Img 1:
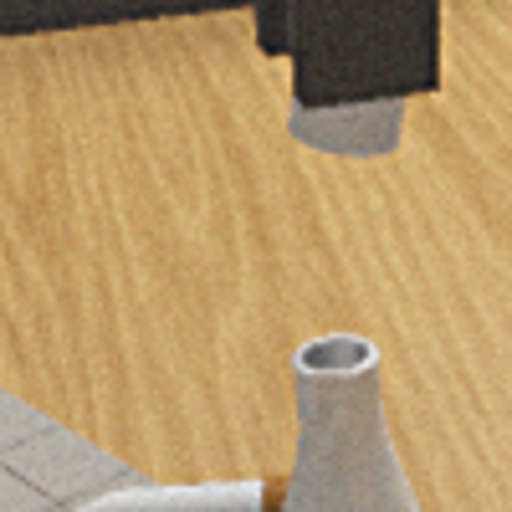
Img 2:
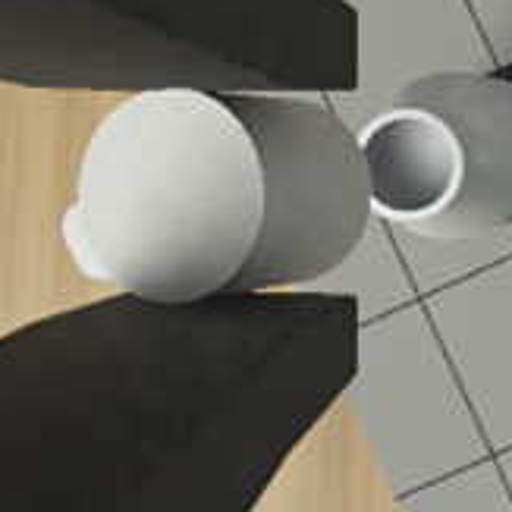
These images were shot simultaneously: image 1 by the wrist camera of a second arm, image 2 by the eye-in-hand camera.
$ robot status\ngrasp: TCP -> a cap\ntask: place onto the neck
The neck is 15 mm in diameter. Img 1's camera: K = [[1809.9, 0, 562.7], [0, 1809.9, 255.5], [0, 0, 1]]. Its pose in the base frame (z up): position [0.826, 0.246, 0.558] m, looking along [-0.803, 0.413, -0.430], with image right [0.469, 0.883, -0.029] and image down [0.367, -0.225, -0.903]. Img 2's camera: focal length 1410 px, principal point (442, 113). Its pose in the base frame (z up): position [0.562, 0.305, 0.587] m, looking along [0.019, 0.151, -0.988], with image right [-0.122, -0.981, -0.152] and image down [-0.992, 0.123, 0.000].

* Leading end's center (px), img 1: (343, 137)
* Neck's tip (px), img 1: (335, 354)
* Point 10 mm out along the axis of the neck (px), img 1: (330, 304)
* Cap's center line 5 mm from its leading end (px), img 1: (347, 109)
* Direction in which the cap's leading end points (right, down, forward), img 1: [-0.19, 0.91, 0.38]
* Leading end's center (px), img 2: (289, 190)
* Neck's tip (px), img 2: (406, 165)
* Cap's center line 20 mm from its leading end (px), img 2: (184, 194)
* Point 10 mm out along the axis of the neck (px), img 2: (392, 168)
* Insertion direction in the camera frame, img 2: [0.15, 0.00, 0.99]
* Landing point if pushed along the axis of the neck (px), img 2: (368, 174)
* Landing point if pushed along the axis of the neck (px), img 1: (361, 346)
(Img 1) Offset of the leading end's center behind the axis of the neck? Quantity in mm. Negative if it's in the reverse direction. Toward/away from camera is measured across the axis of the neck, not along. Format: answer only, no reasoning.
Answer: 2.3
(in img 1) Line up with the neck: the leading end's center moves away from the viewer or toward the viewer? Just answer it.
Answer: Toward
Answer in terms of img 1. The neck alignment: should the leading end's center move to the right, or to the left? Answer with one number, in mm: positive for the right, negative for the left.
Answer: -4.7
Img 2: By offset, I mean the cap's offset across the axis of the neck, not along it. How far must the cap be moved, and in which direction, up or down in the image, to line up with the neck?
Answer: 1.2 mm up
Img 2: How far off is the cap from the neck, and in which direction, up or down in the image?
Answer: 1.2 mm down
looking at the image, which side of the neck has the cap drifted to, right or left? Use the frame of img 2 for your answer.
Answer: left
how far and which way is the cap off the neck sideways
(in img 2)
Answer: 5.1 mm left
